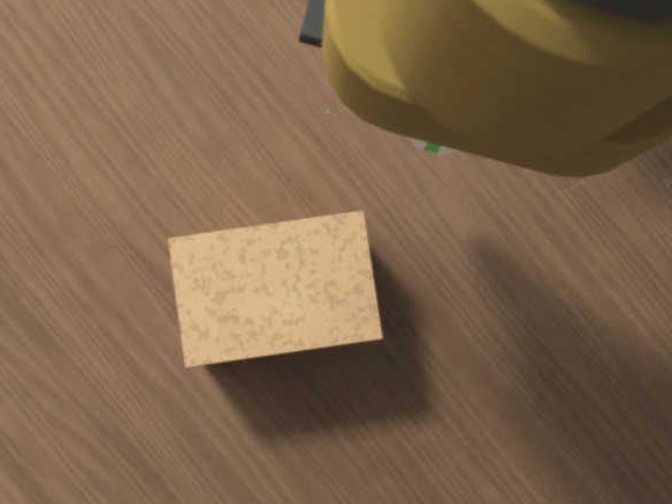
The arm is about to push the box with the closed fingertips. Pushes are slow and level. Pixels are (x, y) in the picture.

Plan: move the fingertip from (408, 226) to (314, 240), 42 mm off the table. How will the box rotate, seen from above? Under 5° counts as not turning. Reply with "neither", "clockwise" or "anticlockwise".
anticlockwise
